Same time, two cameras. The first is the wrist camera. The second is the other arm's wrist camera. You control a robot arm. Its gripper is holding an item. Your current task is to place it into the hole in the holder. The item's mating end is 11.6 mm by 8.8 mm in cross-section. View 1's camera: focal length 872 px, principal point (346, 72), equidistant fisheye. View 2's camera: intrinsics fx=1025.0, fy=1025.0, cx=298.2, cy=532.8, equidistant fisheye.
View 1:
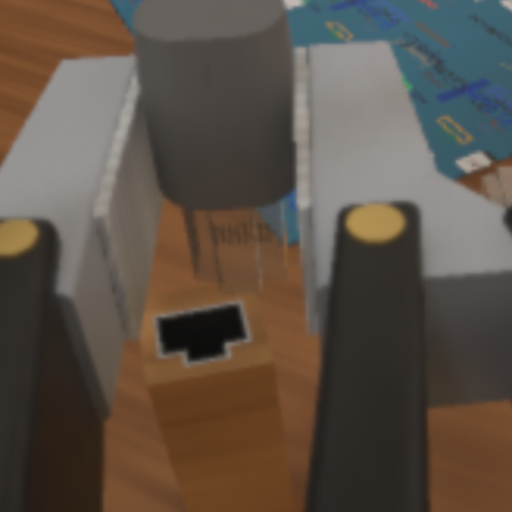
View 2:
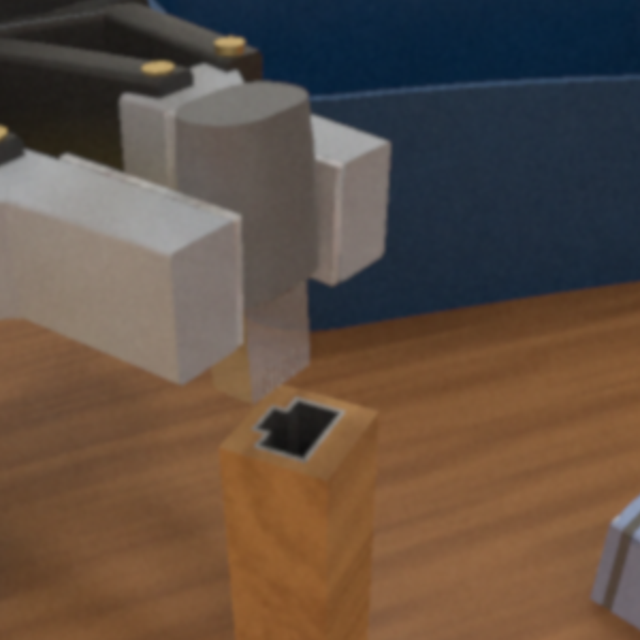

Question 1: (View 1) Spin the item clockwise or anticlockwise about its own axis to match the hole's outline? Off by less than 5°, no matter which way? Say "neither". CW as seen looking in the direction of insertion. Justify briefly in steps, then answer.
Across its tip, its midline runs from (198, 265) to (287, 261)
Matched to the hole, that would run from (198, 272) to (286, 255)
So it's rolled about 12° clockwise
So: Anticlockwise

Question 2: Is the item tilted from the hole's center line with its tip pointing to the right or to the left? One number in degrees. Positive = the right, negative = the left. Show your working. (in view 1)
Tip at (242, 263)
30 mm back along its center line: (216, 70)
If it were straight, that would be at (216, 64)
The difference has a component of 1.3 px to the left
At about 9.16 px/mm, that's 1.3 / 9.16 = 0.1 mm
Its top leans asin(0.1 / 30) = 0° that way
So: 0

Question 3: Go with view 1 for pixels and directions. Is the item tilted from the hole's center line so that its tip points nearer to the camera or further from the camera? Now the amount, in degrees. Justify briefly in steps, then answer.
Tip at (242, 263)
30 mm back along its center line: (216, 70)
If it were straight, that would be at (216, 64)
The difference has a component of 5.1 px nearer to the camera
At about 4.77 px/mm, that's 5.1 / 4.77 = 1.1 mm
Its top leans asin(1.1 / 30) = 2° that way, so its tip points further from the camera
So: Further, 2°

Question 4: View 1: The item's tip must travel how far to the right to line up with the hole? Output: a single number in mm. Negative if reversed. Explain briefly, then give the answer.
Tip at (242, 263), hole at (201, 328)
Gap along the axis ≈ 12.8 mm
Pushed straight in, it lands at (252, 328)
Its miss has a component of 50.5 px to the right
Scale that way ≈ 7.14 px/mm
Offset = 50.5 / 7.14 = 7.1 mm
So: -7.1
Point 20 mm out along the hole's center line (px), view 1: (179, 222)
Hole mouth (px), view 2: (300, 428)
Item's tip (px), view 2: (262, 377)
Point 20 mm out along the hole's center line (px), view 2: (298, 308)
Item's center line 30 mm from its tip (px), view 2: (246, 163)
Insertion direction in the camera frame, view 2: [0.01, 0.73, 0.69]
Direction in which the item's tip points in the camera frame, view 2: [0.04, 0.74, 0.67]
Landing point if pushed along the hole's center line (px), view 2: (266, 453)

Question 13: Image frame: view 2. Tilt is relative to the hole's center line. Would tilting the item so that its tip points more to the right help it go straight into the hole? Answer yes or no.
no

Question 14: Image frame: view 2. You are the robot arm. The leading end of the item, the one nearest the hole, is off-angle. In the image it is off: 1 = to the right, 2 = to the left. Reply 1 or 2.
1

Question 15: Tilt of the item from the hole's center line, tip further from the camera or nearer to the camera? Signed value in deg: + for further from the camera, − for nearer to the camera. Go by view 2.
-1
